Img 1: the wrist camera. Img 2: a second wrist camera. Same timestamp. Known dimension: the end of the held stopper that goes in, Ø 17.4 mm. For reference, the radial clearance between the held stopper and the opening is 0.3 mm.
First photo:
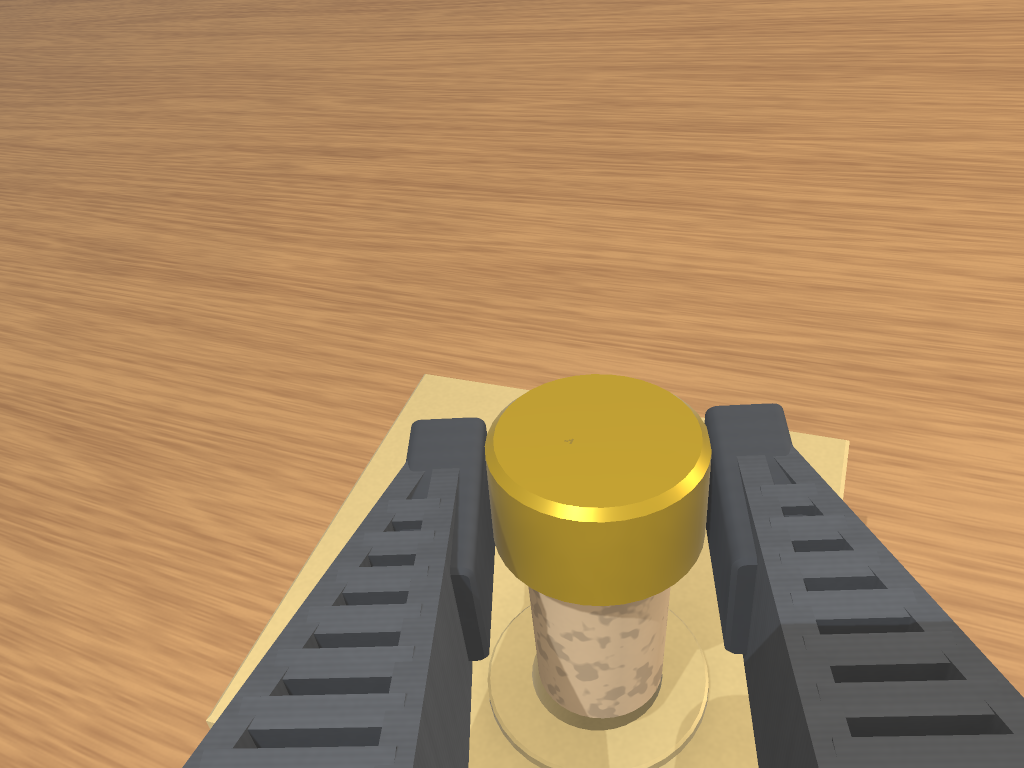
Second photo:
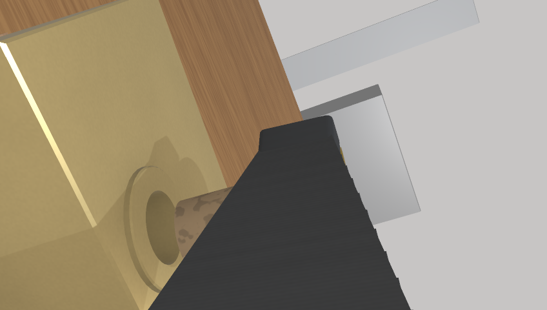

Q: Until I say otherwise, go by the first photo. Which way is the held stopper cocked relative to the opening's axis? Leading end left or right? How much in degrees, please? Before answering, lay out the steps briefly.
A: Leading end at (599, 664)
30 mm back along its center line: (597, 497)
If it were straight, that would be at (593, 507)
The difference has a component of 4.6 px right
At about 8.91 px/mm, that's 4.6 / 8.91 = 0.5 mm
Its rear end leans asin(0.5 / 30) = 1° that way, so its leading end points left
Answer: Left, 1°
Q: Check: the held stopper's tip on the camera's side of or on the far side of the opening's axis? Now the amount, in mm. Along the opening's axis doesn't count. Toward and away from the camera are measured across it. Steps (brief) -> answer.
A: The first photo: leading end at (599, 664), opening at (596, 671)
The second photo: leading end at (188, 234), opening at (164, 227)
Let g be the gap along the axis, d the offset away from the first photo's camera, and s the offset to the right in the first photo
s ≈ 0.5 mm
In the first photo it looks 0.8 mm out along the axis: 0.56 g + 0.83 d = 0.8
In the second photo it looks 5.1 mm out along the axis: 0.9 g + 0.3 d + 0.31 s = 5.1
Solving: g = 6.7 mm, d = -3.5 mm
Answer: Camera's side, 3.5 mm
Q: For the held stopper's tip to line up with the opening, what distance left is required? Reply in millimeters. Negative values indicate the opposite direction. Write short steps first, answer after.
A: Leading end at (599, 664), opening at (596, 671)
Gap along the axis ≈ 6.7 mm
Pushed straight in, it lands at (601, 693)
Its miss has a component of 3.4 px right
Scale that way ≈ 7.3 px/mm
Offset = 3.4 / 7.3 = 0.5 mm
Answer: 0.5
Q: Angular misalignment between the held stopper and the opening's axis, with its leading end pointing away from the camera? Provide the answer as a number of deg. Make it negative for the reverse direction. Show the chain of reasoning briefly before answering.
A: If it were straight, the held stopper would be seen about 34° from end-on
It's seen about 37° from end-on
Its rear end leans 37 - 34 = 3° away from the camera, so its leading end points towards the camera
Answer: -3
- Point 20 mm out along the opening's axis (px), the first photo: (592, 579)
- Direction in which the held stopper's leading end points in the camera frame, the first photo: [0.06, 0.80, 0.60]
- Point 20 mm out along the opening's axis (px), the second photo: (242, 210)
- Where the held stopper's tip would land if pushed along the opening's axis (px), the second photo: (162, 239)
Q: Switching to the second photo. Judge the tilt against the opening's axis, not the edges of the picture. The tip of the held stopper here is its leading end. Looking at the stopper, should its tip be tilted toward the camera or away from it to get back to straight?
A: away
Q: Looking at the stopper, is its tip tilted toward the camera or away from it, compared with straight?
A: toward
